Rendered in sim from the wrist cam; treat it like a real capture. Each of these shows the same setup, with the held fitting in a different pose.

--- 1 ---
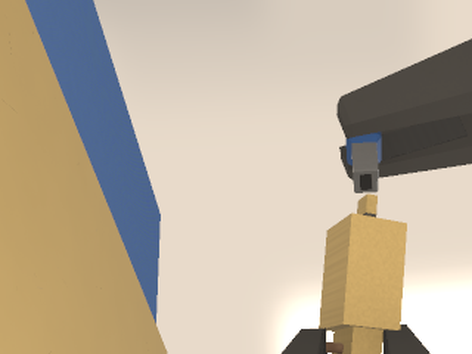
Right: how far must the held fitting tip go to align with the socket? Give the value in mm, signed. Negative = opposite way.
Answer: 0
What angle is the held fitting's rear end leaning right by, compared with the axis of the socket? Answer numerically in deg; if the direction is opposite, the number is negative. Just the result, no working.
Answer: -8
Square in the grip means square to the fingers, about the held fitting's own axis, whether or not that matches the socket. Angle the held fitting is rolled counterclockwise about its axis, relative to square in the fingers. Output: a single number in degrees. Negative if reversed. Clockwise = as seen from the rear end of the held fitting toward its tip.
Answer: -21

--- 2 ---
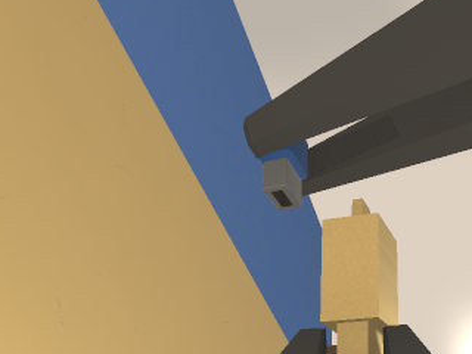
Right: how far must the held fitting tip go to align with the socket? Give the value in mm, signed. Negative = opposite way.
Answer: -22
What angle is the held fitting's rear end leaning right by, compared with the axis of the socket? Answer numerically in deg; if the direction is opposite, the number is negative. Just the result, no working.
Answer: 0
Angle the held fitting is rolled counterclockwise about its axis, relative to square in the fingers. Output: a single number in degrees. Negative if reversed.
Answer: 16

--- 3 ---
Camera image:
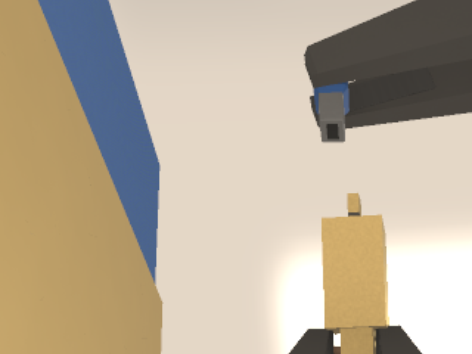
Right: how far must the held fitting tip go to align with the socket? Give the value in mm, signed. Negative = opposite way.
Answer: -5
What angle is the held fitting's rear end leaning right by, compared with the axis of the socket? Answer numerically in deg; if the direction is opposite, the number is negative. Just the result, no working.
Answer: 0
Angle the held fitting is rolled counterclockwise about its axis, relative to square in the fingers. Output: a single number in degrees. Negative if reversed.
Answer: 5

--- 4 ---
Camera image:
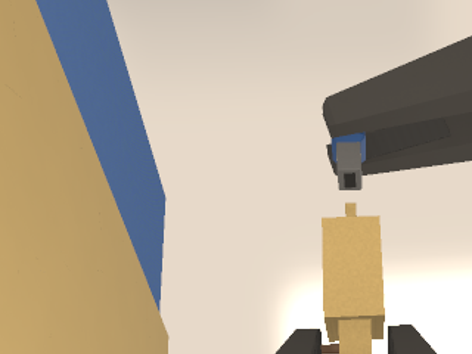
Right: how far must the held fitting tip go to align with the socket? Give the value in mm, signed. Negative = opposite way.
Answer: 0
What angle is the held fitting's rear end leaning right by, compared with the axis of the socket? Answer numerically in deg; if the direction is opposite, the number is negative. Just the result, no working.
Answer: 0
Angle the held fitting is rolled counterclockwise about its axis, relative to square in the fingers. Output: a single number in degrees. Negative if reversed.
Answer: 0

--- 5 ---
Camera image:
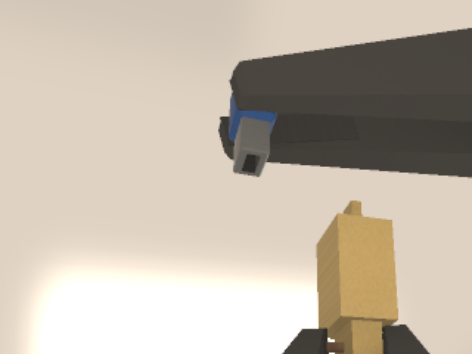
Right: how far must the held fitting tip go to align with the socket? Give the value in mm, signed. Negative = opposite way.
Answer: -27
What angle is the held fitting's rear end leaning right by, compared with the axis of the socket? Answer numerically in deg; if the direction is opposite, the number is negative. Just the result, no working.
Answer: 0
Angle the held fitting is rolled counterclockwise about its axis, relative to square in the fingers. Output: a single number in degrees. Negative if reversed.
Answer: -20

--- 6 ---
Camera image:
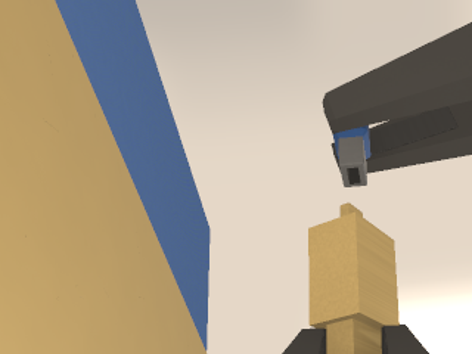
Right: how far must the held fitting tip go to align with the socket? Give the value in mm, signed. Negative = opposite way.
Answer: 1
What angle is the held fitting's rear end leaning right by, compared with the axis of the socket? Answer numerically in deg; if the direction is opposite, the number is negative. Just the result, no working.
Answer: 0
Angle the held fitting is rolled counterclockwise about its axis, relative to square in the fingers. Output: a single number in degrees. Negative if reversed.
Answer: 32

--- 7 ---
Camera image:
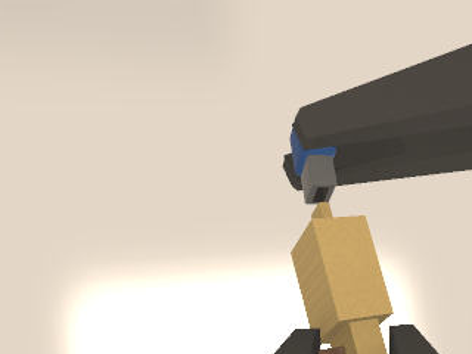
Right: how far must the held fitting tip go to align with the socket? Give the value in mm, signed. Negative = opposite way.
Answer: 1
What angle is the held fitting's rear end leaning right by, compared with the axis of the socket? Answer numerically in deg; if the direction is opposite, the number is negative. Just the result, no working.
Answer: 5
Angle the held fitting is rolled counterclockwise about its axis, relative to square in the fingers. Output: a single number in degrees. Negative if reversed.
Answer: -23

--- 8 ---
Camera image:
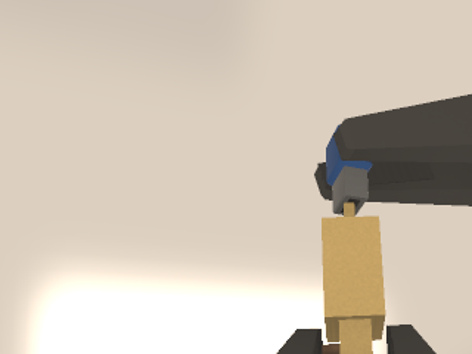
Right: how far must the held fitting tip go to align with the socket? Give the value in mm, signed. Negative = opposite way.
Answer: 0
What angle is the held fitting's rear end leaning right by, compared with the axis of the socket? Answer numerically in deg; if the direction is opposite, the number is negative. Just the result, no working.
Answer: 0
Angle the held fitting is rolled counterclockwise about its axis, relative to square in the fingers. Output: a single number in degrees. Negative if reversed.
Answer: -2
